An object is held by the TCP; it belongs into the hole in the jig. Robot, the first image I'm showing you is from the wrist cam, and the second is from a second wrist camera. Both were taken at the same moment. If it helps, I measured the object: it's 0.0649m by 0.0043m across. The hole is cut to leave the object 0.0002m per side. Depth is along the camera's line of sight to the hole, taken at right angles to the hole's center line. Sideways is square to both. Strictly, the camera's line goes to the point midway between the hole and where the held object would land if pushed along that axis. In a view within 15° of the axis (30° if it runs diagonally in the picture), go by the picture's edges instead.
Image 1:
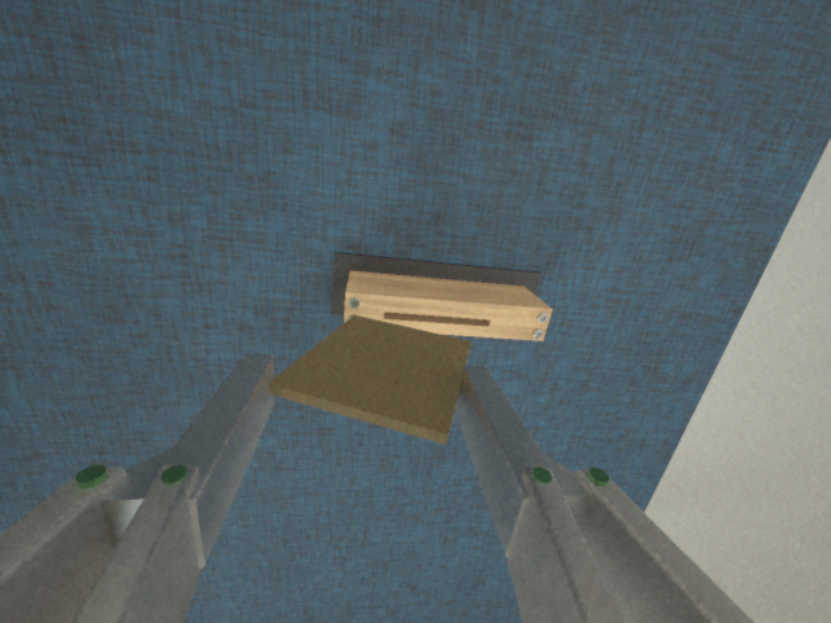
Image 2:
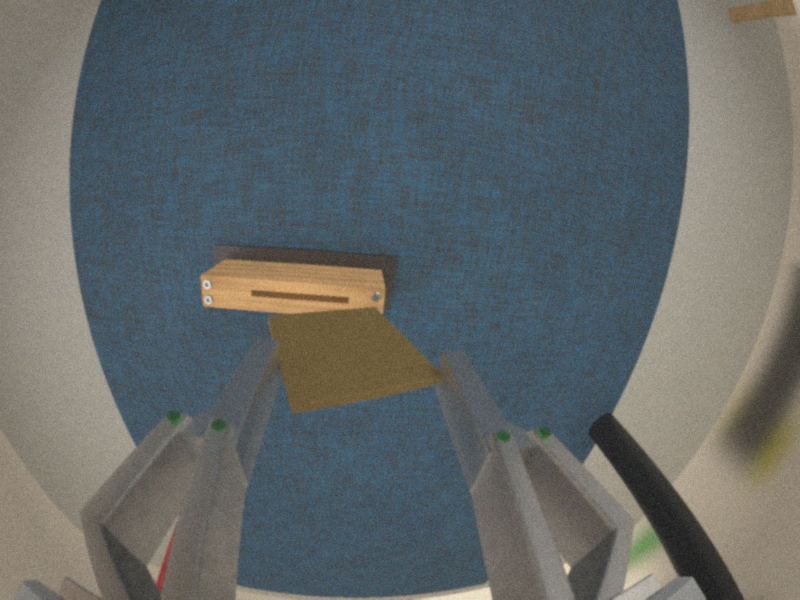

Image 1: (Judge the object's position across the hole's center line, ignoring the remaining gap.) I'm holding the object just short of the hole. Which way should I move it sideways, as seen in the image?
Right.

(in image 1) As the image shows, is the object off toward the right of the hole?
No

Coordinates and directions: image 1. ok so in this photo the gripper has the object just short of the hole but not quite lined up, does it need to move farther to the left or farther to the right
farther to the right

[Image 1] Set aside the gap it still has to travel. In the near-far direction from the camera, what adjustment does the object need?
Move it farther from the camera.

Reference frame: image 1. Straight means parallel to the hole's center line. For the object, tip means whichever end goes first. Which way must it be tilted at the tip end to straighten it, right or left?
left

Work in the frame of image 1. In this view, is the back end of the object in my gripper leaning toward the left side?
Yes

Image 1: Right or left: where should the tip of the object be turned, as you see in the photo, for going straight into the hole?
left

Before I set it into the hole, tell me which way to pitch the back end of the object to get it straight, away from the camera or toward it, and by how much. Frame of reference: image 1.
Away from the camera by 10°

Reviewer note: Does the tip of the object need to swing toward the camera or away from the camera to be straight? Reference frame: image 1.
The tip needs to swing 10° toward the camera.
